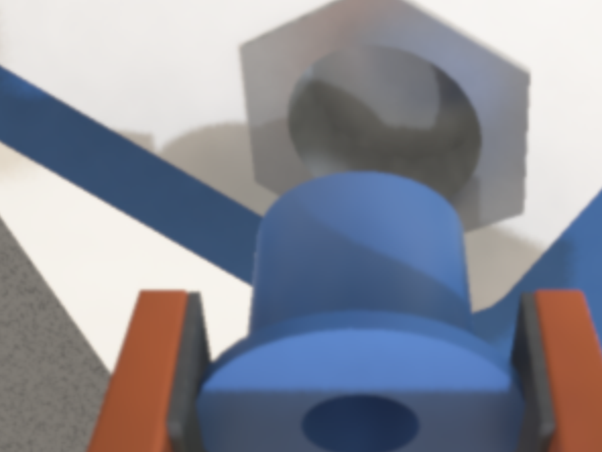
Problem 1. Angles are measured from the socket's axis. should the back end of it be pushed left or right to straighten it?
left
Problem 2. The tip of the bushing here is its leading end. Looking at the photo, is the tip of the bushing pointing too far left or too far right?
It's pointing too far left.
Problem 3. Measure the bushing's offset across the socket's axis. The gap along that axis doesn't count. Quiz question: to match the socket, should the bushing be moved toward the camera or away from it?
Toward it
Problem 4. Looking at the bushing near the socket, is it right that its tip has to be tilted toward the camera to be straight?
No
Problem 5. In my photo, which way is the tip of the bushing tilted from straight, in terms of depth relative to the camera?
Toward the camera
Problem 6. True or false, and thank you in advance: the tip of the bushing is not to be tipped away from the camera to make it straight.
False
